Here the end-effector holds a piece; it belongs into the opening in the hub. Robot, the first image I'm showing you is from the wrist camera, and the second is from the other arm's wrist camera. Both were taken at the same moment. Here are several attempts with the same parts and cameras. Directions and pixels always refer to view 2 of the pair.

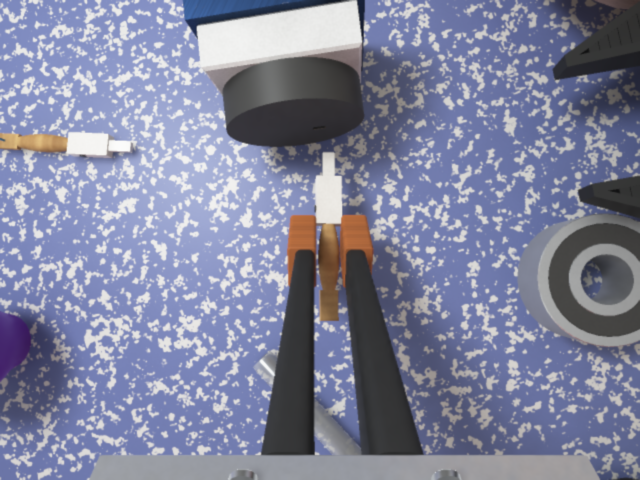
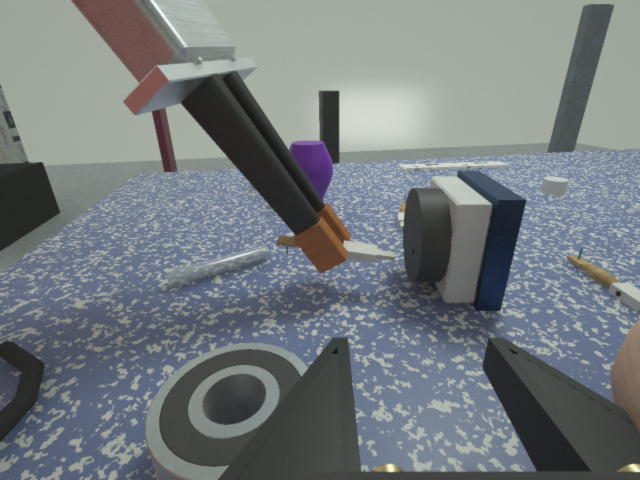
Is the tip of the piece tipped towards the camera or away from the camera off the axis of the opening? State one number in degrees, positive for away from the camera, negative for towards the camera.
-3
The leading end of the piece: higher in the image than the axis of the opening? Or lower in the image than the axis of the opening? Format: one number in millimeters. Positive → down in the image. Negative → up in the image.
3
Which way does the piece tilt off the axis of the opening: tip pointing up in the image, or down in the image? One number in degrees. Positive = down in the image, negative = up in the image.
8
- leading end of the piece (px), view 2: (394, 256)
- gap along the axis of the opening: 9 mm

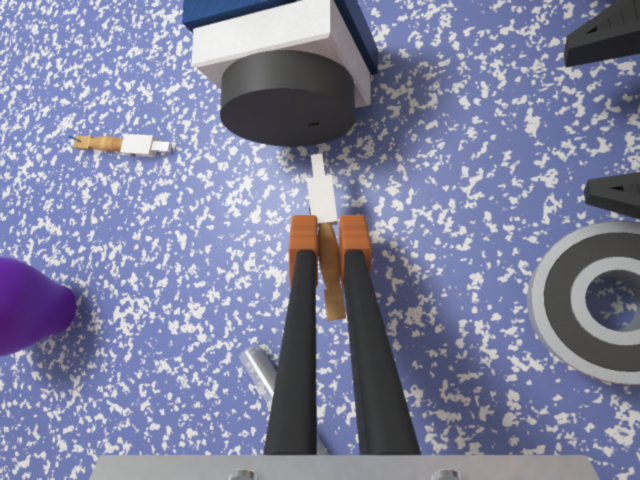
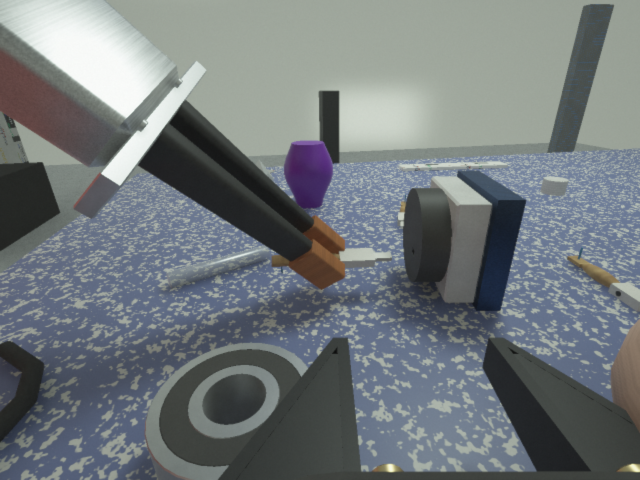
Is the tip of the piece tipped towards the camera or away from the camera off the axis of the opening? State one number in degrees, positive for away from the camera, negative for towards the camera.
7
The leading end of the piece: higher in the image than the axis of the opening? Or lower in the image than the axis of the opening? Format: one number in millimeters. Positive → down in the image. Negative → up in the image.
3
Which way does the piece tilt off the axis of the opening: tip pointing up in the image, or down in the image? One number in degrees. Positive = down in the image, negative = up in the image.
-2
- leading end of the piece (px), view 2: (391, 256)
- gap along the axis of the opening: 11 mm

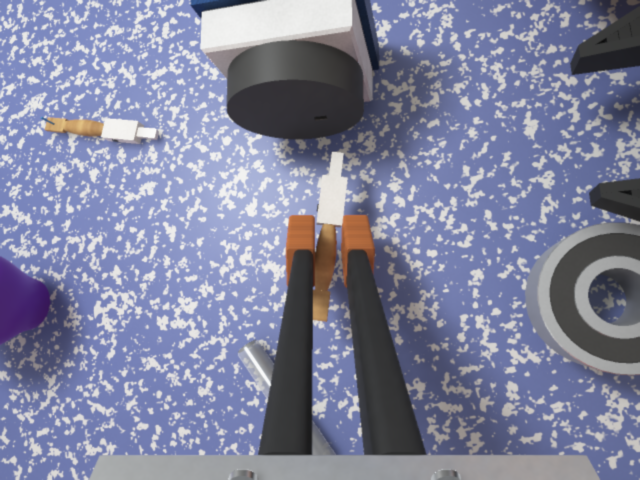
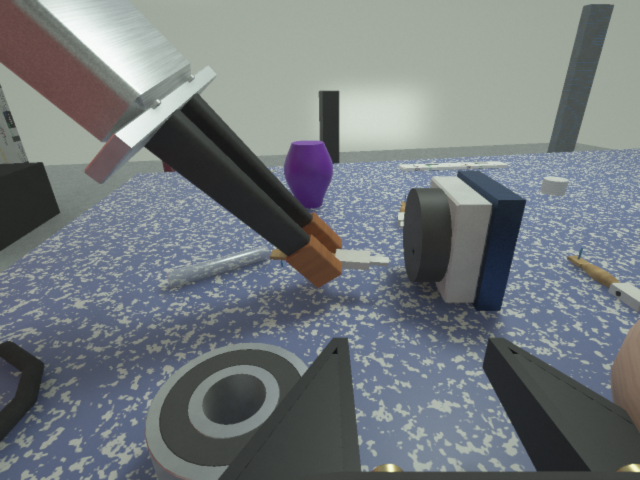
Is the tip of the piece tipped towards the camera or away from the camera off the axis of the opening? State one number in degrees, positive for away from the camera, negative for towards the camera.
-6
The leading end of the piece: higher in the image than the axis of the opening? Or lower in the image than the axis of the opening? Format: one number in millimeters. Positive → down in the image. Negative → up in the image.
5
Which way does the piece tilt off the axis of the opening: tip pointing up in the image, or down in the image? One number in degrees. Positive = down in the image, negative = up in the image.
3
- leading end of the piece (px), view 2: (388, 261)
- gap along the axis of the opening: 13 mm

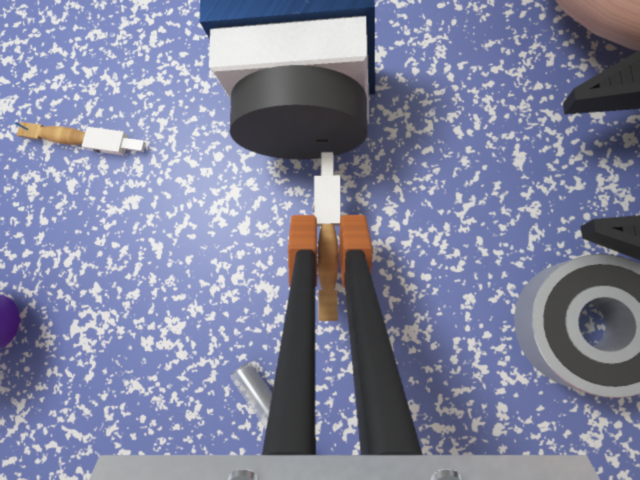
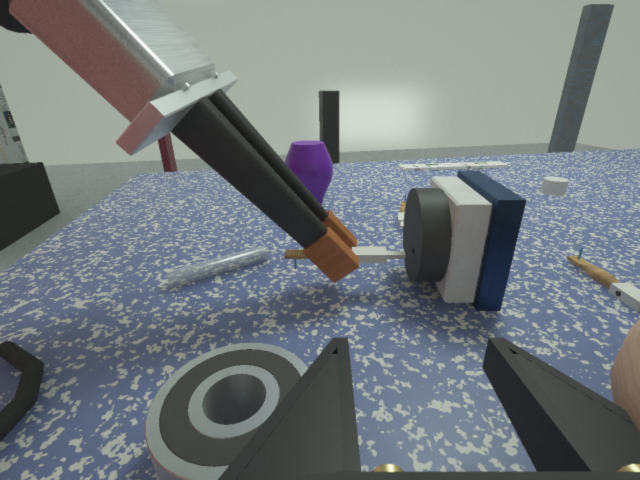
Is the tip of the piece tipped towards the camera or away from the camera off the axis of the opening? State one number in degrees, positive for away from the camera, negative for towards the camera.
0
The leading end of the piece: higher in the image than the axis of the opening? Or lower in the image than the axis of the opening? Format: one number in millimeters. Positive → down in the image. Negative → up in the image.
2
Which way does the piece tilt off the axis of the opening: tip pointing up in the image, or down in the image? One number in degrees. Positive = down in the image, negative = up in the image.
0
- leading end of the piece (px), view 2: (404, 254)
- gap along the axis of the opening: 5 mm

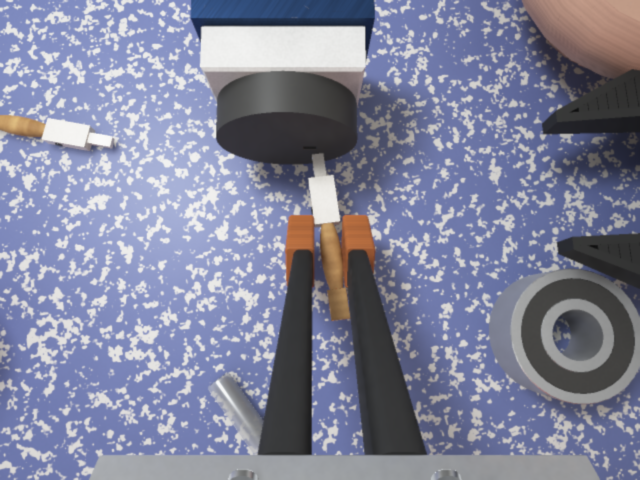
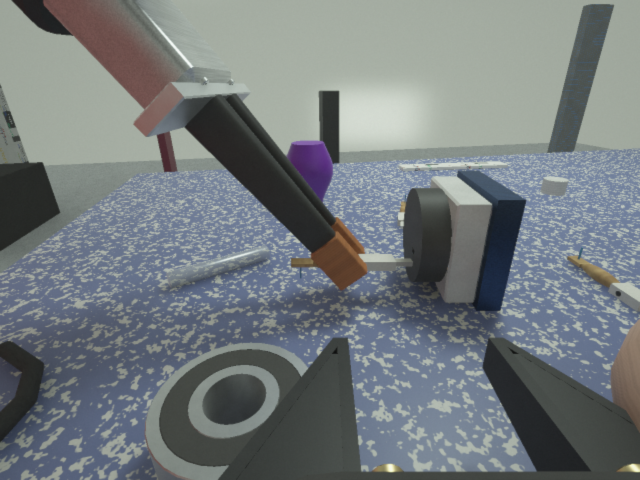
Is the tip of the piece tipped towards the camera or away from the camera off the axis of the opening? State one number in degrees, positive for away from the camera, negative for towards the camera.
8
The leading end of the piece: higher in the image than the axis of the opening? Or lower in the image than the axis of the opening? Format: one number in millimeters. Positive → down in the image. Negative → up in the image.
5
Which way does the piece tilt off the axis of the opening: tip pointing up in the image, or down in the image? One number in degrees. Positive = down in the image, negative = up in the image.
0
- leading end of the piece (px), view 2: (411, 262)
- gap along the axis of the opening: 1 mm
